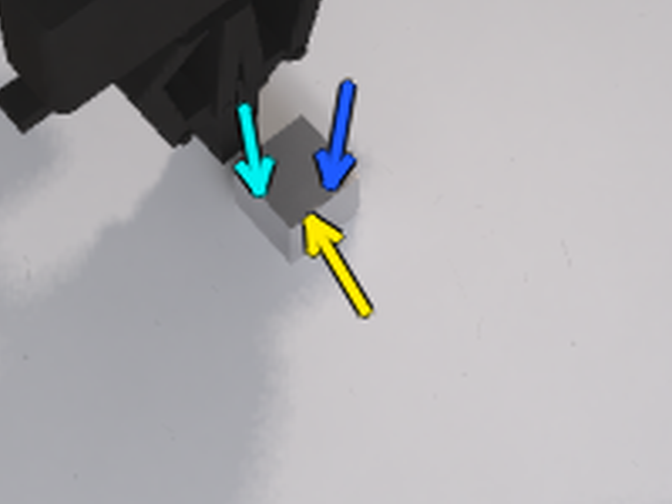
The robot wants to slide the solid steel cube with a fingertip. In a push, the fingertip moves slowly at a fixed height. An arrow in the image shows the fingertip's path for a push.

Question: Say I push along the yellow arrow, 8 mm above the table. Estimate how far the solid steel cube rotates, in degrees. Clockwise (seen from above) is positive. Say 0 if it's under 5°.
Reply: 0
